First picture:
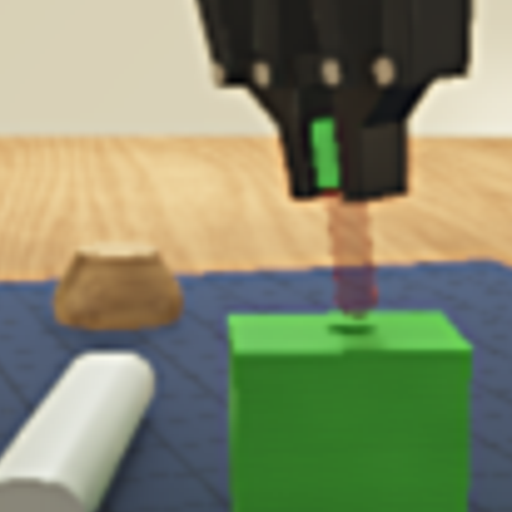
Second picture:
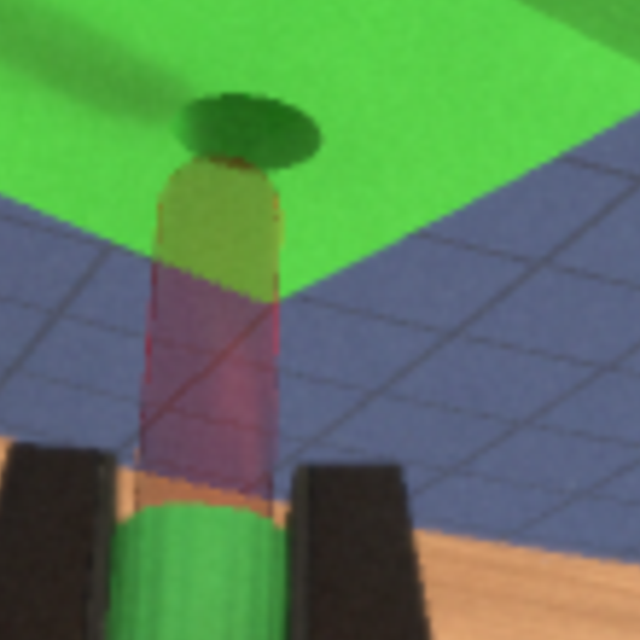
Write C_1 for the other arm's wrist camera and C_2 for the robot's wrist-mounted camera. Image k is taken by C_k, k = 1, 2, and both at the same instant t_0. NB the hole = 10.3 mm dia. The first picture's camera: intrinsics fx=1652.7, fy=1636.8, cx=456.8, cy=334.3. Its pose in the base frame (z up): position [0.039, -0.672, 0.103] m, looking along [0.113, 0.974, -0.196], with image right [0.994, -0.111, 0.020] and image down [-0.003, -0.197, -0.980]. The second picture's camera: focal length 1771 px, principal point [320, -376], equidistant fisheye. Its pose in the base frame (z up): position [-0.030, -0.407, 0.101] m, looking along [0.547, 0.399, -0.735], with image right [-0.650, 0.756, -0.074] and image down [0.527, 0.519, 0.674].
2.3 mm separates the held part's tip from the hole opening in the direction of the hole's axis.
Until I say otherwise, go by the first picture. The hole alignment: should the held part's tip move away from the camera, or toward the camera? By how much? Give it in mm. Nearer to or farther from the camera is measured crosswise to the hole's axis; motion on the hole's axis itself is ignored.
Away, 0.7 mm
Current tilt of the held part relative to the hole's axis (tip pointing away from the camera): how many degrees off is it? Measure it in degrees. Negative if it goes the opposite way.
+1
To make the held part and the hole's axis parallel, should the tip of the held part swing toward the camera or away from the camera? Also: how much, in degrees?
Toward, 1°
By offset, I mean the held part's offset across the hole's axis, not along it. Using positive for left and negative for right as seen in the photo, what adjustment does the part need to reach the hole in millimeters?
+1.5 mm
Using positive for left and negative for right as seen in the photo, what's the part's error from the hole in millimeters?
-1.5 mm
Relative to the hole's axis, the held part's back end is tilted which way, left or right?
Left
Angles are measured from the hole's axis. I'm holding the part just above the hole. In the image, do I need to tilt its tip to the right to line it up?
No
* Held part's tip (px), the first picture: [359, 318]
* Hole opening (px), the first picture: [351, 329]
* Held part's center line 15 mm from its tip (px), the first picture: [351, 245]
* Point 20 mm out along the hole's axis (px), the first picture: [352, 231]
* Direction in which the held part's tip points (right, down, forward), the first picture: [0.09, 0.97, 0.22]
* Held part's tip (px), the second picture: [221, 166]
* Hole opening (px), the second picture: [246, 134]
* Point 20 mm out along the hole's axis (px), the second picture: [215, 403]
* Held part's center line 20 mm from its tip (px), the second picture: [207, 428]
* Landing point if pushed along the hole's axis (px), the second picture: [225, 137]
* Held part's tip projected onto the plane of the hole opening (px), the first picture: [359, 329]
